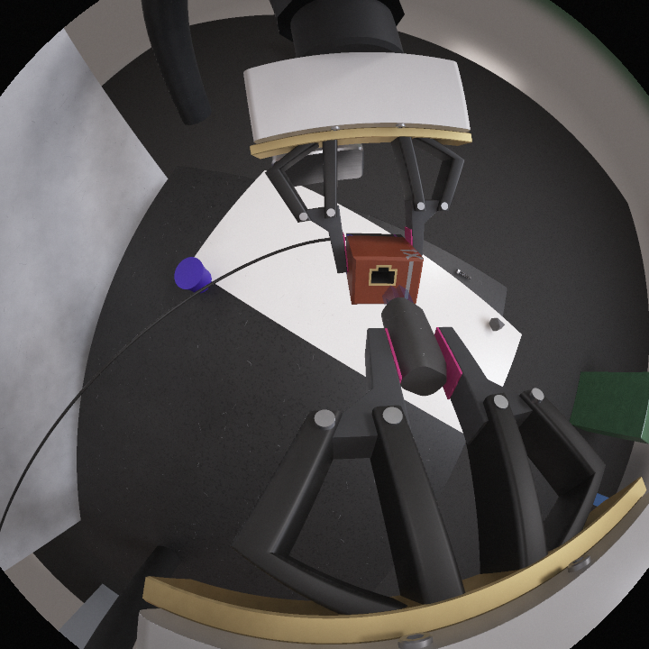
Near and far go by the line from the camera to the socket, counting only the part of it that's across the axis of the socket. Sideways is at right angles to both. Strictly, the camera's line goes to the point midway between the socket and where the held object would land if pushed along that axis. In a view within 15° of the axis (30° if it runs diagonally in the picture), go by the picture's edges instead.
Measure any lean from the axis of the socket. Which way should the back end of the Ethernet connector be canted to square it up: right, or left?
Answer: It should be canted right.
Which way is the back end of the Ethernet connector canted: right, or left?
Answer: It's canted left.
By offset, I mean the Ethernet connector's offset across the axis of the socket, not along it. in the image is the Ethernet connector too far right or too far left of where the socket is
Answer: too far right
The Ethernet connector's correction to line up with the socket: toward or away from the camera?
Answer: Toward
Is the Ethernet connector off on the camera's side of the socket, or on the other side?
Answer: the other side
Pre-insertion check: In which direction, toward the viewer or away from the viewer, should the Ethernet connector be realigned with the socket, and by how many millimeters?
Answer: Toward the viewer, 2.3 mm
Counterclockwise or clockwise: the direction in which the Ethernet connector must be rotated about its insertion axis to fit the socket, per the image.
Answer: counterclockwise
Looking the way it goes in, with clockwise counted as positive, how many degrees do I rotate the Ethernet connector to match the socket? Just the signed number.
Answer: -29
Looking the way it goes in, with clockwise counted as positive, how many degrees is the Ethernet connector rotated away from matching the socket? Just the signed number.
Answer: +29
